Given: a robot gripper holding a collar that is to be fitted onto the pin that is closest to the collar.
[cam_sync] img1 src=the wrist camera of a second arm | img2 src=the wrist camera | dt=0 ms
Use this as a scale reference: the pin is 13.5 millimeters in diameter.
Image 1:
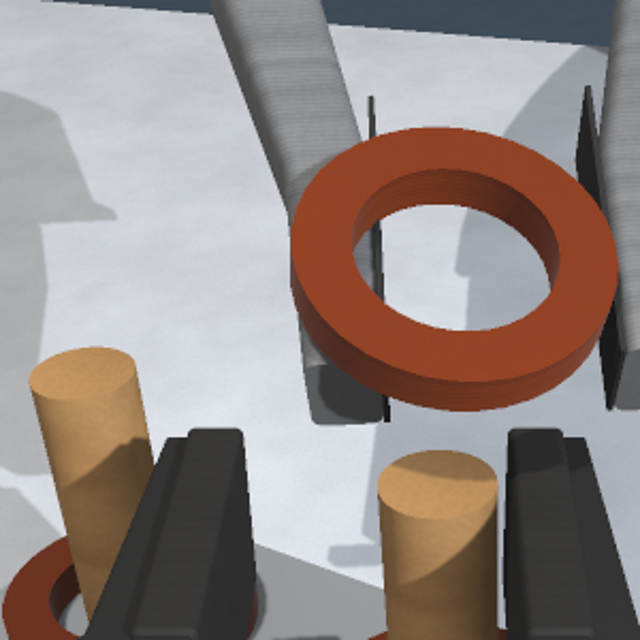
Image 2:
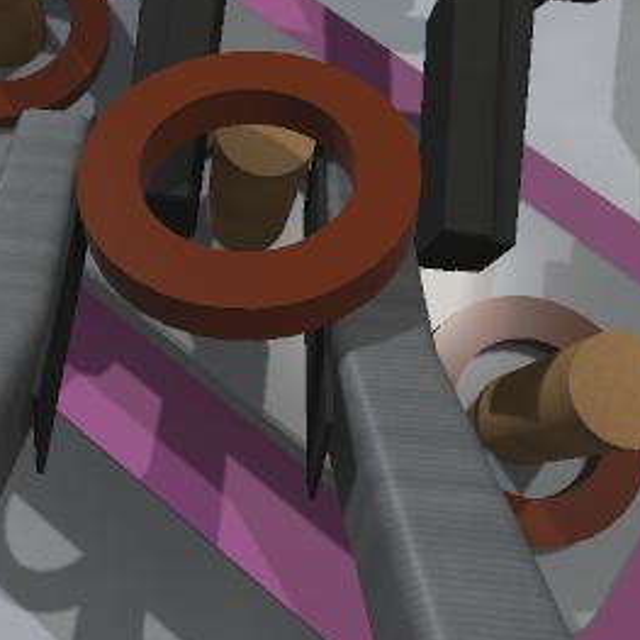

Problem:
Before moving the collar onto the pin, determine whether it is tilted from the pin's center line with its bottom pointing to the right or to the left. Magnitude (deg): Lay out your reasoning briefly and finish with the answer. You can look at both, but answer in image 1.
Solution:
Bottom at [449, 281]
10 mm back along its center line: [462, 219]
If it were straight, that would be at [447, 196]
The difference has a component of 13.3 px to the right
At about 9.35 px/mm, that's 13.3 / 9.35 = 1.4 mm
Its rear end leans asin(1.4 / 10) = 8° that way, so its bottom points to the left
Answer: 8 deg left

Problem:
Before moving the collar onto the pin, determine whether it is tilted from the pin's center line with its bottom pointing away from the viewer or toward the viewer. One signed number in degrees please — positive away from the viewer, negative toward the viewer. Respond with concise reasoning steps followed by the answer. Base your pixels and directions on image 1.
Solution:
If it were straight, the collar would be seen about 64° from end-on
It's seen about 41° from end-on
Its rear end leans 64 - 41 = 23° toward the viewer, so its bottom points away from the viewer
Answer: 23

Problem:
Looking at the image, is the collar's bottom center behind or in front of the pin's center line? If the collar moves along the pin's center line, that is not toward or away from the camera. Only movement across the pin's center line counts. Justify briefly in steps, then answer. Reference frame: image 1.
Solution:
Image 1: bottom at [449, 281], pin at [437, 483]
Image 2: bottom at [248, 199], pin at [267, 125]
Let g be the gap along the axis, d the offset away from image 1's camera, and s the offset to the right in image 1
s ≈ 2.1 mm
In image 1 it looks 22.7 mm out along the axis: 0.82 g + 0.57 d = 22.7
In image 2 it looks -8.3 mm out along the axis: 0.36 g - 0.93 d - 0.12 s = -8.3
Solving: g = 17.1 mm, d = 15.3 mm
Answer: Behind

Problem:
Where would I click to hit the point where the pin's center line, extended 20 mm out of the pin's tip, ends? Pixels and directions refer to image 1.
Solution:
[431, 322]

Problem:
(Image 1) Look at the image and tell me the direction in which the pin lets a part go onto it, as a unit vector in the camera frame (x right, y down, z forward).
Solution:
[0.03, 0.79, 0.61]

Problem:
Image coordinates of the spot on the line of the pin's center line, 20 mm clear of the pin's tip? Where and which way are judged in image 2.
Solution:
[282, 63]

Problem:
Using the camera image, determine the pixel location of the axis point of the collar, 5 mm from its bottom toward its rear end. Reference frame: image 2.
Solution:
[246, 168]

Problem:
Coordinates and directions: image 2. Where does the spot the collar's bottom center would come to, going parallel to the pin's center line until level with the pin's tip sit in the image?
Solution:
[239, 238]

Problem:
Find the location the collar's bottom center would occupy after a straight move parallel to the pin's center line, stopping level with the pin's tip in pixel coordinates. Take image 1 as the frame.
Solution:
[453, 410]
